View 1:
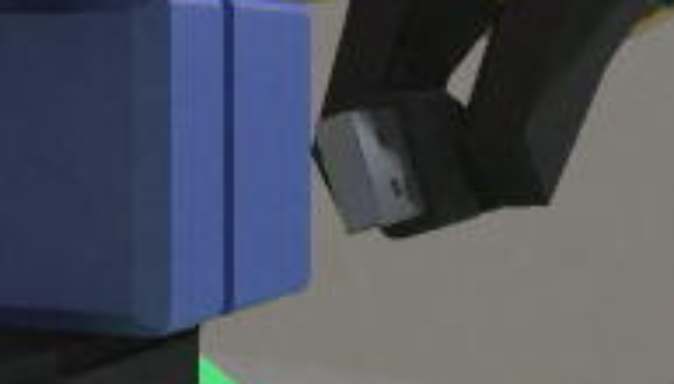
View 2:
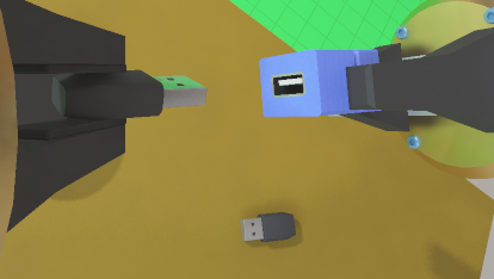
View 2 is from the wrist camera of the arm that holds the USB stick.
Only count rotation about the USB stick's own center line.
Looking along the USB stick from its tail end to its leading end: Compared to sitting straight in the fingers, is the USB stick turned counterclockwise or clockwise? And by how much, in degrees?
14° clockwise
